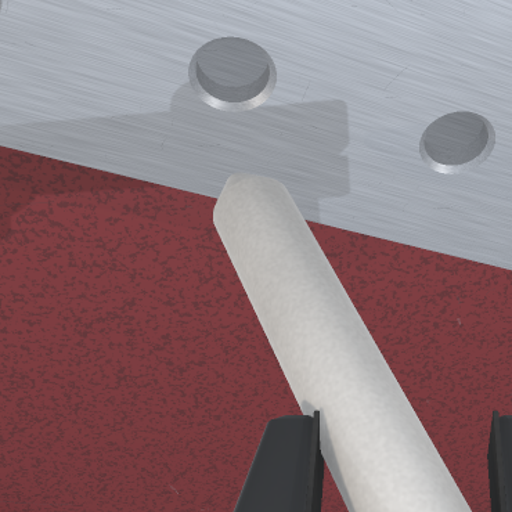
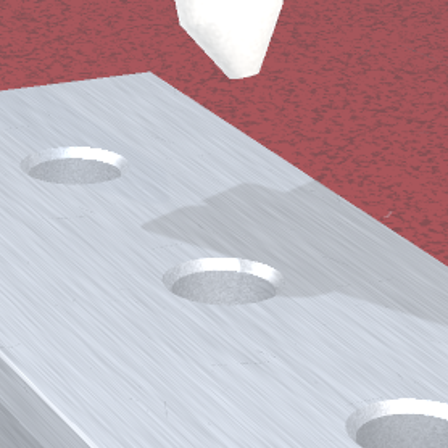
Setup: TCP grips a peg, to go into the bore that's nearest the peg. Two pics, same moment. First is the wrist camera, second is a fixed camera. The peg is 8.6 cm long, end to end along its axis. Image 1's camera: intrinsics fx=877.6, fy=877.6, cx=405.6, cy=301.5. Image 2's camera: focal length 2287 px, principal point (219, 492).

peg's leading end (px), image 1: (237, 181)
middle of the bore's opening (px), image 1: (233, 75)
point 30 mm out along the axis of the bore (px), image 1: (234, 173)
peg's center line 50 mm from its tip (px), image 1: (345, 388)
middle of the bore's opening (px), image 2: (224, 280)
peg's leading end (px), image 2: (244, 75)
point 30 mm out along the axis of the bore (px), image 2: (230, 68)
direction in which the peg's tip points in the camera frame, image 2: [0.21, 0.93, 0.29]
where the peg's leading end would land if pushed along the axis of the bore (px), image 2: (237, 273)
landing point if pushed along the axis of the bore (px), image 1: (235, 89)
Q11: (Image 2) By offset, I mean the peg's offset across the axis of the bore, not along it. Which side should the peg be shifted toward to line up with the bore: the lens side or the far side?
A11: the lens side
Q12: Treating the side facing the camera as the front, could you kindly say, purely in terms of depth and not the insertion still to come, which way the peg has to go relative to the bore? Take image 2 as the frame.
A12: Toward the front
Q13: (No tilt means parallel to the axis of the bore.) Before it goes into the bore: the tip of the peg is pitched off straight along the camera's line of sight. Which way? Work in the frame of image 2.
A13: Toward the lens
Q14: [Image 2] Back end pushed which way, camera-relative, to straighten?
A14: Toward the camera.
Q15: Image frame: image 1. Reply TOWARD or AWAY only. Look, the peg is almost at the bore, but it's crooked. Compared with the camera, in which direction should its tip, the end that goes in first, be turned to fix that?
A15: TOWARD
